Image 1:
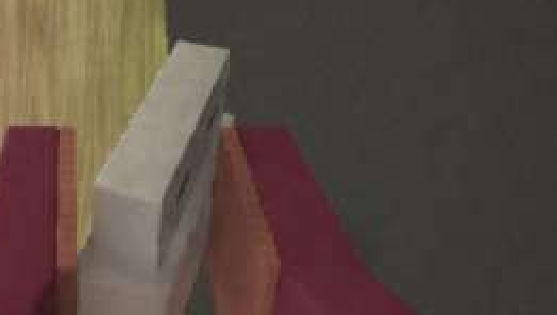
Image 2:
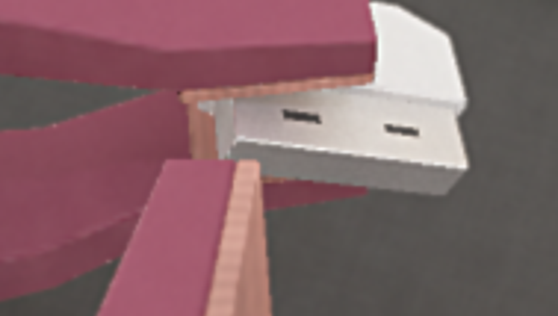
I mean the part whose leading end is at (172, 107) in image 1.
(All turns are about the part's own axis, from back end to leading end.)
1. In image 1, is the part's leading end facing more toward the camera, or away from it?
Toward
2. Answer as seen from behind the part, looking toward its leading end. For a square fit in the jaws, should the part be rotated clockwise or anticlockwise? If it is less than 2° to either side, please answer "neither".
Clockwise
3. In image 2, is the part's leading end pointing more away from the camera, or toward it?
Toward
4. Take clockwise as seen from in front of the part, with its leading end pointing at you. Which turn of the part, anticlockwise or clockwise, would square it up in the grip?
Anticlockwise
